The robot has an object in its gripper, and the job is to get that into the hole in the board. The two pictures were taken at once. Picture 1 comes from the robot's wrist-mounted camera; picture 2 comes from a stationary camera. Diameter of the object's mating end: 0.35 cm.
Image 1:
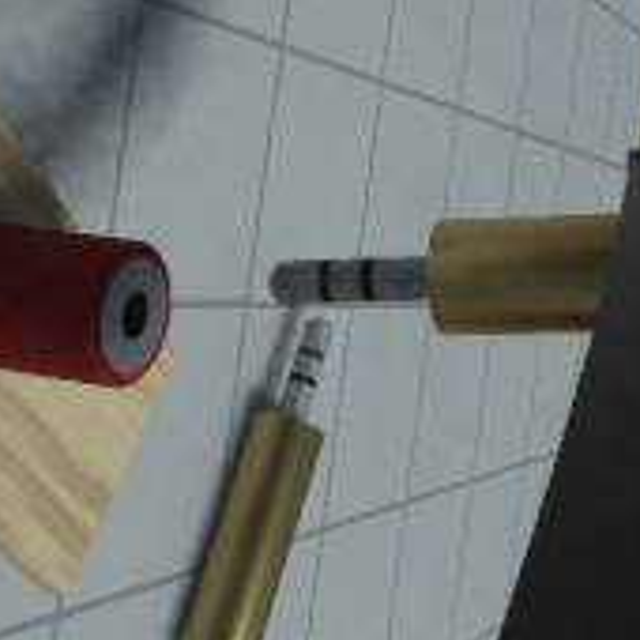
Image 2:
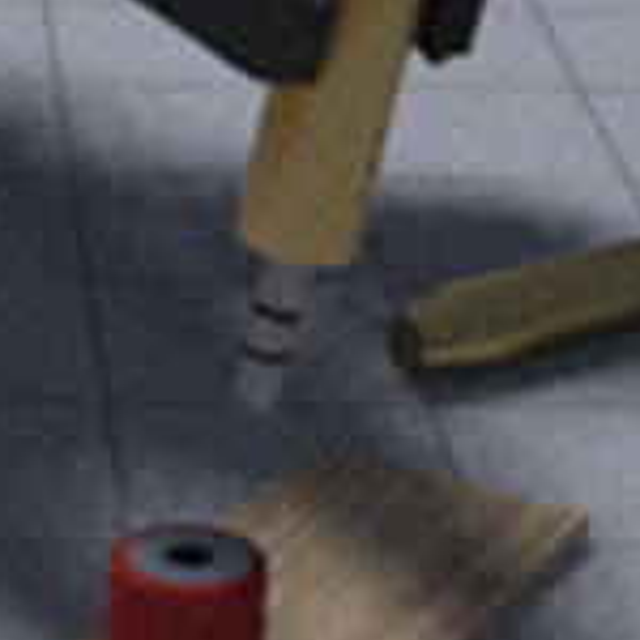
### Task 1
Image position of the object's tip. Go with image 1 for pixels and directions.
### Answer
(274, 282)
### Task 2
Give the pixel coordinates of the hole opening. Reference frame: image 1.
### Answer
(134, 315)
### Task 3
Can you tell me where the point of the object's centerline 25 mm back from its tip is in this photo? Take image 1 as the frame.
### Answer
(578, 273)
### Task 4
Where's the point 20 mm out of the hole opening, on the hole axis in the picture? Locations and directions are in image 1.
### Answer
(354, 348)
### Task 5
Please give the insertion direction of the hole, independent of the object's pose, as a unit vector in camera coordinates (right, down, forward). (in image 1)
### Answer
[-0.96, -0.11, 0.26]
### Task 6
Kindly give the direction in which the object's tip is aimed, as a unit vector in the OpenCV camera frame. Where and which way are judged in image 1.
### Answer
[-0.99, 0.04, 0.16]
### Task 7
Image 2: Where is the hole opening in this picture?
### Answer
(189, 556)
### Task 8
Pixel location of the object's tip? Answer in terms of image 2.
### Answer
(254, 403)
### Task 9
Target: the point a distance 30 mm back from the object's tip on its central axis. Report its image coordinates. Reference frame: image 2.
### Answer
(347, 34)
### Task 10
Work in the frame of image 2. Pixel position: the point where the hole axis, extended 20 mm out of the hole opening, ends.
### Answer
(201, 313)
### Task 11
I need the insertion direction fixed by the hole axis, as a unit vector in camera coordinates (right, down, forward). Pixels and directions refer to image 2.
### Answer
[-0.03, 0.87, 0.50]
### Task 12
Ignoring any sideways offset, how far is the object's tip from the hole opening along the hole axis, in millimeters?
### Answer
12.6 mm
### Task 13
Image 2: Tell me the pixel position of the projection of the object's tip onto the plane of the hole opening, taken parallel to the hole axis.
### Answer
(245, 553)
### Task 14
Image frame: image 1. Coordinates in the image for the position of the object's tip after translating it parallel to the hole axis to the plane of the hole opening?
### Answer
(138, 263)
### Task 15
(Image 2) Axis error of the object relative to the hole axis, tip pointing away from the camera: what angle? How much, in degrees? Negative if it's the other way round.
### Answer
4
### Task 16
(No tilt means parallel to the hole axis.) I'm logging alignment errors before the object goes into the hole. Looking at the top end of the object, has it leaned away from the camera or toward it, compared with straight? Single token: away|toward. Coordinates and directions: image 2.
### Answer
toward
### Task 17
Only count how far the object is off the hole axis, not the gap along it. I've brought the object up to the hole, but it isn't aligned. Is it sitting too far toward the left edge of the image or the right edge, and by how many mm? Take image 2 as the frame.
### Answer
The right edge, 4.3 mm
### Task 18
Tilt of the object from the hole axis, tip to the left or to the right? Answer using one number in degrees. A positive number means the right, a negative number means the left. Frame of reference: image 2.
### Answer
-10
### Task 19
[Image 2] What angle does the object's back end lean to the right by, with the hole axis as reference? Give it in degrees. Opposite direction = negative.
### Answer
10
